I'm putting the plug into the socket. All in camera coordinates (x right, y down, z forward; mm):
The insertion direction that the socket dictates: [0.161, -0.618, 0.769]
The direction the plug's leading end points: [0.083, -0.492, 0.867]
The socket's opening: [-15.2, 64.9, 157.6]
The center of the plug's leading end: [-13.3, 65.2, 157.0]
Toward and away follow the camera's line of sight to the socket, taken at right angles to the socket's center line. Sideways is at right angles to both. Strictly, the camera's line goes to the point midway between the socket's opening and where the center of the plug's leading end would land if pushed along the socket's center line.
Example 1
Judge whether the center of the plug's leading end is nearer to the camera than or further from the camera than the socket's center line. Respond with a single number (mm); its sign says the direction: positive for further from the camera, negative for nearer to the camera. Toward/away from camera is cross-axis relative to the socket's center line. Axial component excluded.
-0.5

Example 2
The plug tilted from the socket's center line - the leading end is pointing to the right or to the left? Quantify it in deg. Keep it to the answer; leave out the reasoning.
3° left

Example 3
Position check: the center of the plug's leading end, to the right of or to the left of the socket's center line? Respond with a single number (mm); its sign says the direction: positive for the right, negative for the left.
2.0

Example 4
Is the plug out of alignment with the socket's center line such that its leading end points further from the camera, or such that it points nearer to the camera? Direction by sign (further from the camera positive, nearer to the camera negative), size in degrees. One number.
10
